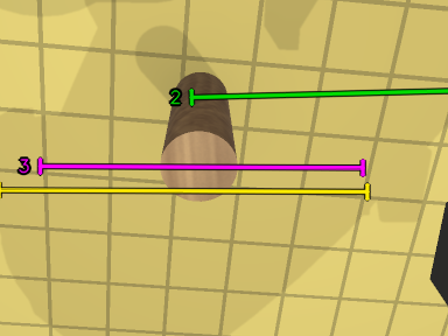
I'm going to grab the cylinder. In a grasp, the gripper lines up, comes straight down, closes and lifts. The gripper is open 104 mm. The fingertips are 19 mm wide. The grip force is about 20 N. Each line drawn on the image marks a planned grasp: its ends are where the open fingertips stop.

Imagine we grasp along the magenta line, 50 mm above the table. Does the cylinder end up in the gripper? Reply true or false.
true
